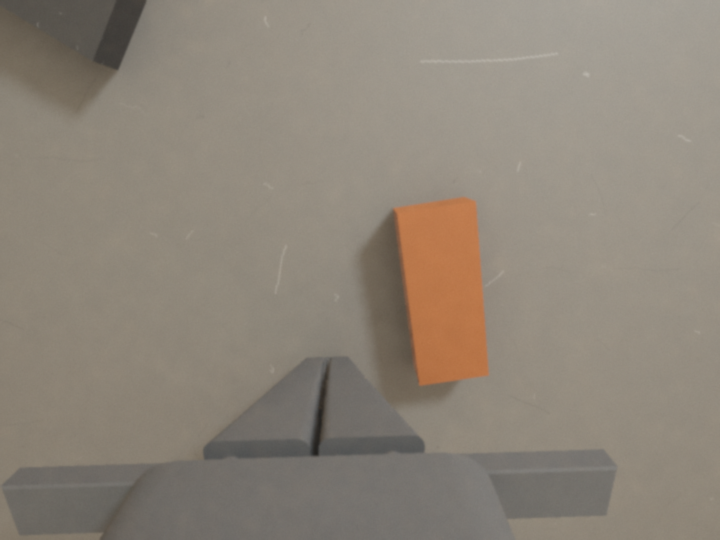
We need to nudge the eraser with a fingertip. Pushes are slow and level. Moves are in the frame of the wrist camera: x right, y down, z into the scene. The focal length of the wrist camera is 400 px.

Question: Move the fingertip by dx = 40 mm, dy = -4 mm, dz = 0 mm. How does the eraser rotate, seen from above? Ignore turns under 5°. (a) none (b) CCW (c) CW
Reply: b
